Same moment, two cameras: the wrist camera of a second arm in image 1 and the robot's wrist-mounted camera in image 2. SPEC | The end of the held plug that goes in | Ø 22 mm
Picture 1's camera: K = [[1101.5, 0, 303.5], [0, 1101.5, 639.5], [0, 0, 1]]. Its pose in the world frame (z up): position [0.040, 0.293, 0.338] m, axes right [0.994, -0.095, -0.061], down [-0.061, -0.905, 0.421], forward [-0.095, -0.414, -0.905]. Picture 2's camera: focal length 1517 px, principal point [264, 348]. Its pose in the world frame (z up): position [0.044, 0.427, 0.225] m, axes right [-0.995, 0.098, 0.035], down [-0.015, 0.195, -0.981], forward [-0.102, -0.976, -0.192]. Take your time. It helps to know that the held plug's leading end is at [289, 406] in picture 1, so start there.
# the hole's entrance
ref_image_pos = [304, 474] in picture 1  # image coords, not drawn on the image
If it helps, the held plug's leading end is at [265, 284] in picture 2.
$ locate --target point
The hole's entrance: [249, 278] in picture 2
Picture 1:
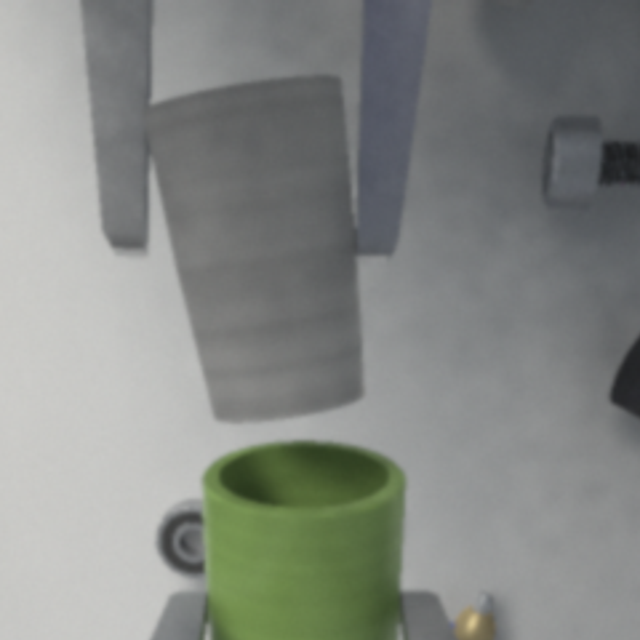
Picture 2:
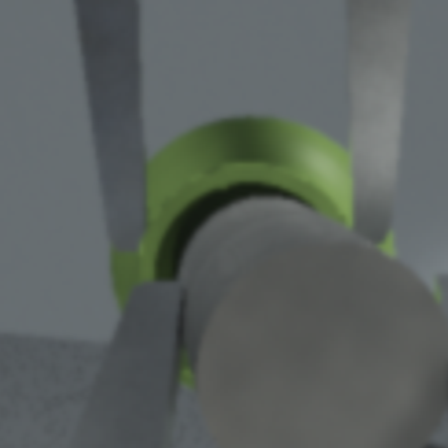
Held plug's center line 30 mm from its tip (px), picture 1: [249, 150]
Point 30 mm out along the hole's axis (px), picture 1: [304, 232]
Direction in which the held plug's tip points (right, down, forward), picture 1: [0.15, 0.92, 0.35]
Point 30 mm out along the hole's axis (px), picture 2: [246, 297]
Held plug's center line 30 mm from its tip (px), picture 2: [315, 355]
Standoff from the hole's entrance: 9 mm
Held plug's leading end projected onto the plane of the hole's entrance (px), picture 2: [265, 279]
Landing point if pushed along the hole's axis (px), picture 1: [289, 474]
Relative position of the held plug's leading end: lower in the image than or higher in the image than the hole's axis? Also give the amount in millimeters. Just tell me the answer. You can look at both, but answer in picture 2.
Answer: 0 mm
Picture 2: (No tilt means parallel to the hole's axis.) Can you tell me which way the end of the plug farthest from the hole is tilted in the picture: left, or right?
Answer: Right
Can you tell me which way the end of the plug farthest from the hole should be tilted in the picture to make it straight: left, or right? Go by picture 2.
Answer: Left
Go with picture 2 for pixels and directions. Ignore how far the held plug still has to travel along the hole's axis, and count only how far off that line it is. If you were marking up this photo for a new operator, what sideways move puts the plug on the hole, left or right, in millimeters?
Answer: Left, 2 mm
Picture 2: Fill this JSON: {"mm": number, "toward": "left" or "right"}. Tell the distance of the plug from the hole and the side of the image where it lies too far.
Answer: {"mm": 2, "toward": "right"}
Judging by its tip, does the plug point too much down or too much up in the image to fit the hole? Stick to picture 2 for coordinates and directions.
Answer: up
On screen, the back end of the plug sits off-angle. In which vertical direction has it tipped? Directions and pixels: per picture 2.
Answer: Down
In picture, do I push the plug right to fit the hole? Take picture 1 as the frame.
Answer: Yes
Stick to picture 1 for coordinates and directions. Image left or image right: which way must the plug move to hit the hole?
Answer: Image right
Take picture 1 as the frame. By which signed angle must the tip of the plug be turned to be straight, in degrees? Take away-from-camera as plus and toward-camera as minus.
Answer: +9.3°
